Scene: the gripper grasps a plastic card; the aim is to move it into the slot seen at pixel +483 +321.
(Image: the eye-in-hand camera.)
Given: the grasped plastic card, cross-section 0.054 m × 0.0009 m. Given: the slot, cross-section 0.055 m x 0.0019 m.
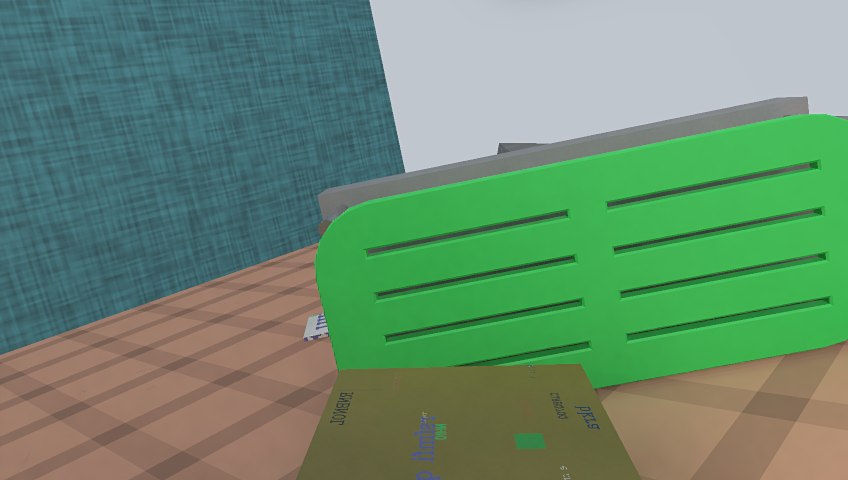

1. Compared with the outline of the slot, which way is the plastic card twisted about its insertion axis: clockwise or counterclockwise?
It's twisted clockwise.

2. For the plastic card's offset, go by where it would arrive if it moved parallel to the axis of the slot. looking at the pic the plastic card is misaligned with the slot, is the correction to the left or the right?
to the right

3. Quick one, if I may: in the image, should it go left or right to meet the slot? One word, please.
right

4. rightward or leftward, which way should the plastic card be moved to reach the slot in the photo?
rightward

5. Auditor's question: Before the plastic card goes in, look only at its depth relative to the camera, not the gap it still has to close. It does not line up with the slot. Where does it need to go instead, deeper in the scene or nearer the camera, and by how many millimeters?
Deeper in the scene, 1 mm

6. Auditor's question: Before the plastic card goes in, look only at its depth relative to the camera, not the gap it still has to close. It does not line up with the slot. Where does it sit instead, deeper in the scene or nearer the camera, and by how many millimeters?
Nearer the camera, 1 mm
